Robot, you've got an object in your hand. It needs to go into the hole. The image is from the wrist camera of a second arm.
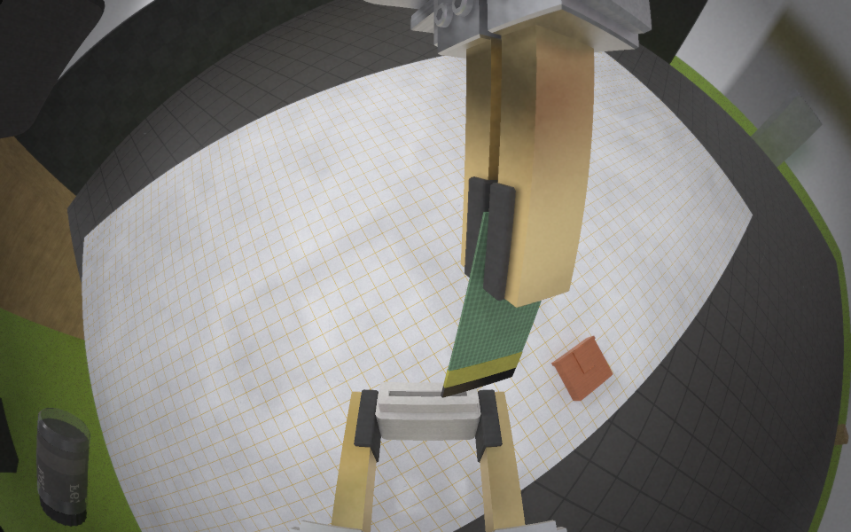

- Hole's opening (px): (428, 393)
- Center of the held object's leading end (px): (478, 386)
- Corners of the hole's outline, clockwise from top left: (389, 390), (466, 390), (467, 395), (388, 395)
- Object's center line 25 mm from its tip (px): (503, 313)
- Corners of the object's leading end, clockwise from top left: (440, 395), (510, 374), (512, 376), (442, 397)
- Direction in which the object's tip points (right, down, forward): [-0.14, 0.89, 0.43]
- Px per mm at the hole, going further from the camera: 2.6
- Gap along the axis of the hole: 11.3 mm
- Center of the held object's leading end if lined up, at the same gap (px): (428, 371)
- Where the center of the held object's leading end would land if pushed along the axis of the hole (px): (474, 407)
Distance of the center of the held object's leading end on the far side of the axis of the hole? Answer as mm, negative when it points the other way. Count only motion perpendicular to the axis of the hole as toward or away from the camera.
-4.0
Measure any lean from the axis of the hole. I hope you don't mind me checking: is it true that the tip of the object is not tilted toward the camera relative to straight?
No
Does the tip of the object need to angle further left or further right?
Further right
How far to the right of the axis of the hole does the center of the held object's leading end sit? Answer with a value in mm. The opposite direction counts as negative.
14.6
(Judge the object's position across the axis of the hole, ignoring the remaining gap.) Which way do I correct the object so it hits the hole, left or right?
left
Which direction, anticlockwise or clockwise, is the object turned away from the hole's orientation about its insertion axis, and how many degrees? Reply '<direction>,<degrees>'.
anticlockwise,24
